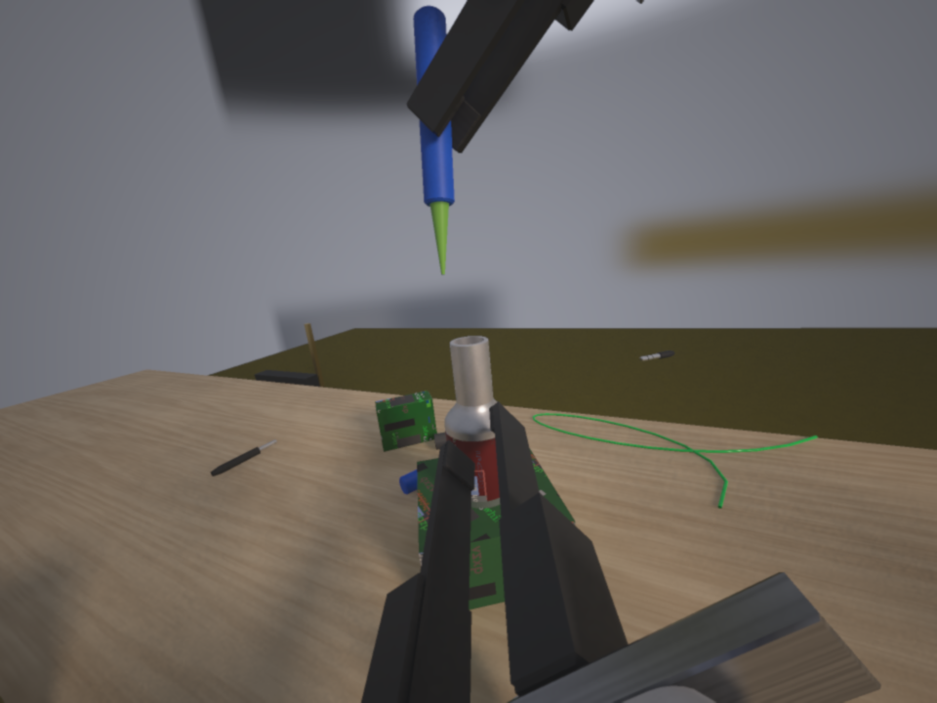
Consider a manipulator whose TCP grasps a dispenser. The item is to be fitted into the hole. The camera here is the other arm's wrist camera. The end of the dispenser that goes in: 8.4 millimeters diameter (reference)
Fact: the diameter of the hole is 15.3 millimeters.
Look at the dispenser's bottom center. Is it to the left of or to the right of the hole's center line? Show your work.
Bottom at (443, 274), hole at (468, 340)
Gap along the axis ≈ 33.4 mm
Pushed straight in, it lands at (451, 345)
Its miss has a component of 17.9 px to the left
Scale that way ≈ 2.06 px/mm
Offset = 17.9 / 2.06 = 8.7 mm
Final answer: Left
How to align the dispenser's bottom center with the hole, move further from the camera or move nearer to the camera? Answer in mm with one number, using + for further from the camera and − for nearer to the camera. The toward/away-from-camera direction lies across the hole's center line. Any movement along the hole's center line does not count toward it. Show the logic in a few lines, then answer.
Bottom at (443, 274), hole at (468, 340)
Gap along the axis ≈ 33.4 mm
Pushed straight in, it lands at (451, 345)
Its miss has a component of 3.4 px nearer to the camera
Scale that way ≈ 0.5 px/mm
Offset = 3.4 / 0.5 = 6.8 mm
Final answer: 6.8
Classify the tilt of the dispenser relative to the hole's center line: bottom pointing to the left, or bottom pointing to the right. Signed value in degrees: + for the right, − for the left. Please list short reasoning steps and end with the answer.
Bottom at (443, 274)
50 mm back along its center line: (436, 156)
If it were straight, that would be at (428, 151)
The difference has a component of 7.1 px to the right
At about 2.37 px/mm, that's 7.1 / 2.37 = 3.0 mm
Its back end leans asin(3.0 / 50) = 3° that way, so its bottom points to the left
Final answer: -3
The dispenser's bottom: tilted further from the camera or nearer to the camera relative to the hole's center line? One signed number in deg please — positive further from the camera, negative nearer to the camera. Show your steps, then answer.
If it were straight, the dispenser would be seen about 87° from end-on
It's seen about 95° from end-on
Its back end leans 95 - 87 = 8° further from the camera, so its bottom points nearer to the camera
Final answer: -8
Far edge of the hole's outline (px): (468, 337)
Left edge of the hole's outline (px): (453, 342)
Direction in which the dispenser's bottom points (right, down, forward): [0.04, 0.99, 0.14]
